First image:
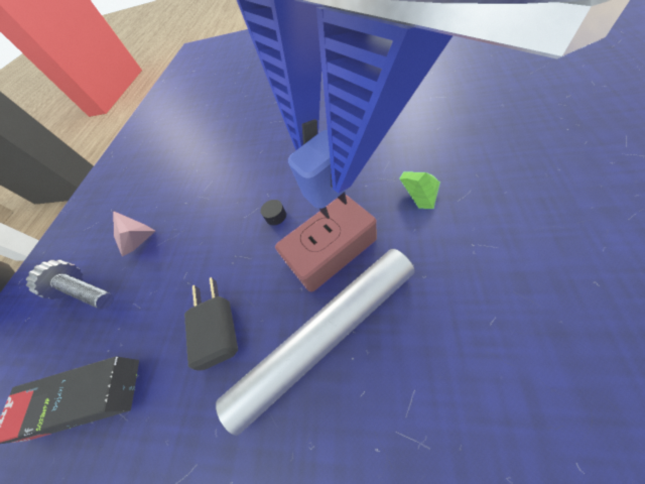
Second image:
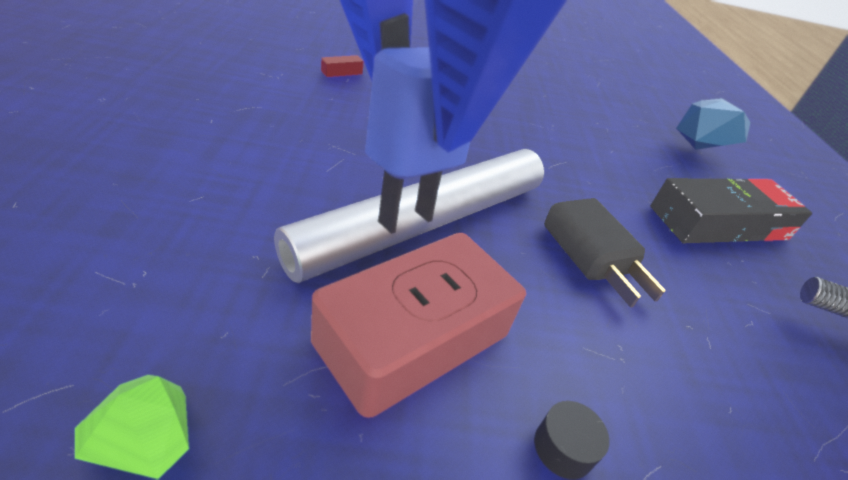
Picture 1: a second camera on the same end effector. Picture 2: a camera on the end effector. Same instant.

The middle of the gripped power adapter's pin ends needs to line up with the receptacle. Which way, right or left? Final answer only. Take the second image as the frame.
right
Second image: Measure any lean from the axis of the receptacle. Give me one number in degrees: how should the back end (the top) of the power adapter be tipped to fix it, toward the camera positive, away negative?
+6.5°
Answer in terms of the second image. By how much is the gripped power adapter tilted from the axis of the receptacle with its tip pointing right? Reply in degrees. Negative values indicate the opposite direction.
1.4
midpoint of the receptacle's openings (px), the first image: [320, 234]
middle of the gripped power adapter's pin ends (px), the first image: [334, 208]
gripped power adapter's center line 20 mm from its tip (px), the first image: [327, 186]
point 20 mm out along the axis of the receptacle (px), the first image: [313, 215]
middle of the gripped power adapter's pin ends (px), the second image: [405, 222]
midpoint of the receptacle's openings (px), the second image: [435, 288]
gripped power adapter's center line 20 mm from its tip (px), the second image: [416, 156]
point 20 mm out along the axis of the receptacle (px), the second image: [448, 241]
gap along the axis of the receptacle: 25 mm
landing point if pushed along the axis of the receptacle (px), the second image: [393, 283]
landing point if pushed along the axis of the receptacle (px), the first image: [340, 232]
